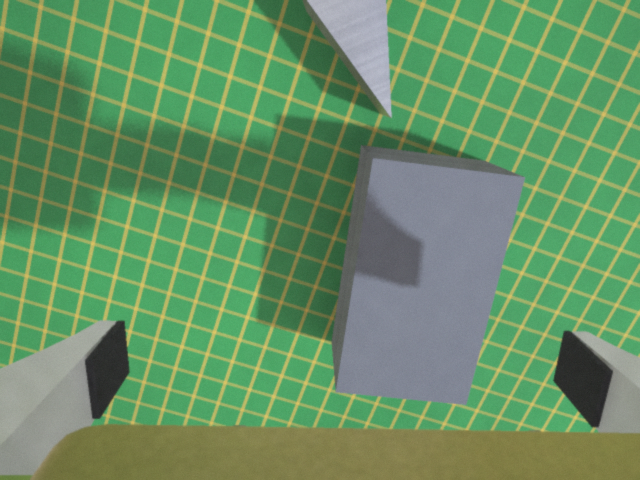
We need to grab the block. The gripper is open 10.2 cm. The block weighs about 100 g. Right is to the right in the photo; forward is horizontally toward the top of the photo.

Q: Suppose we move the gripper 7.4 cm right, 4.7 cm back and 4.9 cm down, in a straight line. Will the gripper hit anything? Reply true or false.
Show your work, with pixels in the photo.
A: Path of the gripper's tip: (345, 351) to (534, 392)
Height above the table: 6.7 cm to 1.8 cm
After 7.2 cm, a finger hits the block at (340, 392).
Answer: true

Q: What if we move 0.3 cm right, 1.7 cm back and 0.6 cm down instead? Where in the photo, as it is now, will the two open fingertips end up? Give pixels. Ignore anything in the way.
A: (156, 392) and (548, 399)

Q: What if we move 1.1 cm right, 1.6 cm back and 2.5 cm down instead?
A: (204, 351) and (545, 359)
